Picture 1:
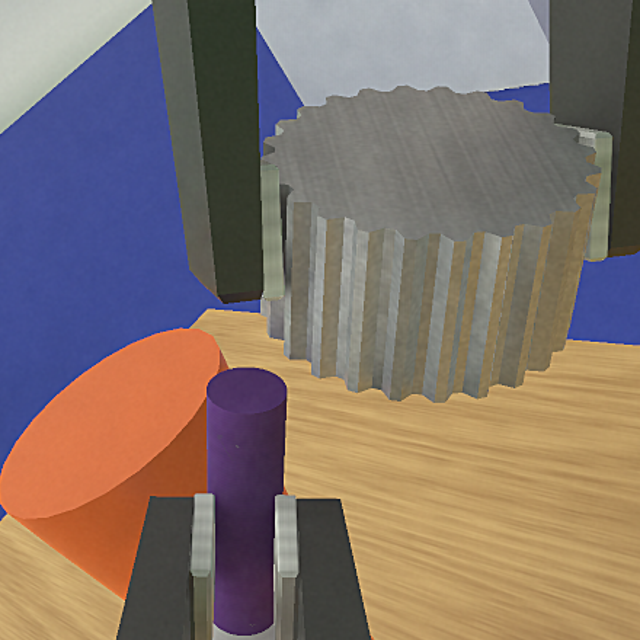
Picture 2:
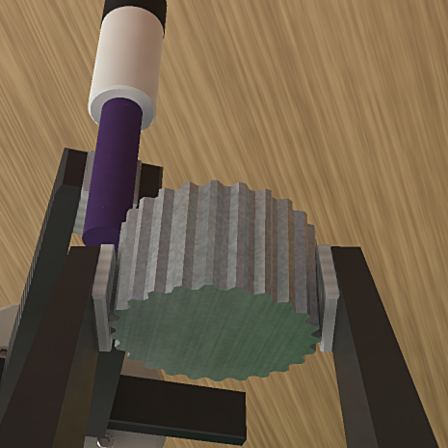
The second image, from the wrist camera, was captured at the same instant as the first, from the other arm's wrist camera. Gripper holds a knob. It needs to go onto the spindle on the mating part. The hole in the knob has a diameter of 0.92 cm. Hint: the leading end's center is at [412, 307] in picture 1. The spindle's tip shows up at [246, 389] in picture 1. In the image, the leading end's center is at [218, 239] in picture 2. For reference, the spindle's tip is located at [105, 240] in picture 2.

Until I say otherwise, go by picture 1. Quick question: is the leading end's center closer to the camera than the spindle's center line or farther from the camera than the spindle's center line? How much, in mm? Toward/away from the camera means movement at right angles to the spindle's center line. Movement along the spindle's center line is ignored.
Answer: farther, 13.3 mm

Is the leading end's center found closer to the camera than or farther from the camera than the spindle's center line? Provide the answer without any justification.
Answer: farther

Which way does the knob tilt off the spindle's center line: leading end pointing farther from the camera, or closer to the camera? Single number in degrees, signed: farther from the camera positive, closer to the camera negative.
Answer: 3

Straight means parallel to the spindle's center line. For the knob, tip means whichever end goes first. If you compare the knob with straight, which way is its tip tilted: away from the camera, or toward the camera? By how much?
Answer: Away from the camera, 3 degrees
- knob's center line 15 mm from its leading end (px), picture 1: [424, 192]
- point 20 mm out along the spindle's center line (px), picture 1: [249, 227]
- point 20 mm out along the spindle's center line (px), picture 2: [93, 334]
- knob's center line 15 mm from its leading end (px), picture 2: [214, 313]
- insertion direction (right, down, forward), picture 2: [0.01, -0.77, 0.63]
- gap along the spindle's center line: 3.8 mm
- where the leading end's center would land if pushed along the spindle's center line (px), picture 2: [218, 223]
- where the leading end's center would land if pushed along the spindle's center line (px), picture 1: [409, 335]
